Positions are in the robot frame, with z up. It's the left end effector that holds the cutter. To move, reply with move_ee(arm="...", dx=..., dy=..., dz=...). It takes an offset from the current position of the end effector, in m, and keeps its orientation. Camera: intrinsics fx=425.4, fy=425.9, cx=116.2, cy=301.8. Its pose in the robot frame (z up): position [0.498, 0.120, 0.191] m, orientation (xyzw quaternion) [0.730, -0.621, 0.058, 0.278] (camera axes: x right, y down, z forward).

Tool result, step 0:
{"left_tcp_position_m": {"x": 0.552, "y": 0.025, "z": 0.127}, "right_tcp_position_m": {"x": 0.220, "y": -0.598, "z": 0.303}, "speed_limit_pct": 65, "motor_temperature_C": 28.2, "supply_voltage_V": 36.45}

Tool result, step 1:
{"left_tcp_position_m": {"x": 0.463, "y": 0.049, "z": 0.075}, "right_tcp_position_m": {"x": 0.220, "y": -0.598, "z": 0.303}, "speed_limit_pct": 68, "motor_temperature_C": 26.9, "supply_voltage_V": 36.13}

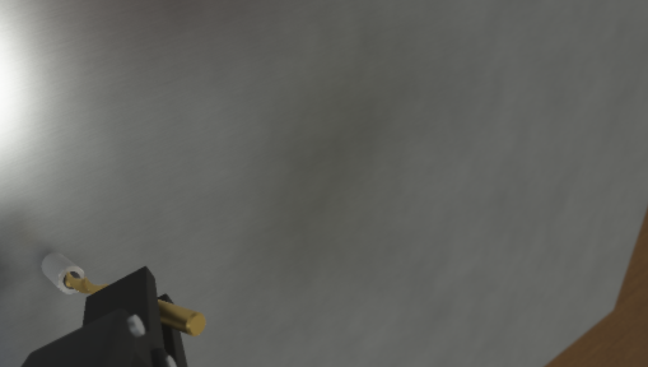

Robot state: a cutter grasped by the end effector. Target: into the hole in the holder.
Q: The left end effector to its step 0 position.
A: move_ee(arm="left", dx=0.089, dy=-0.024, dz=0.052)
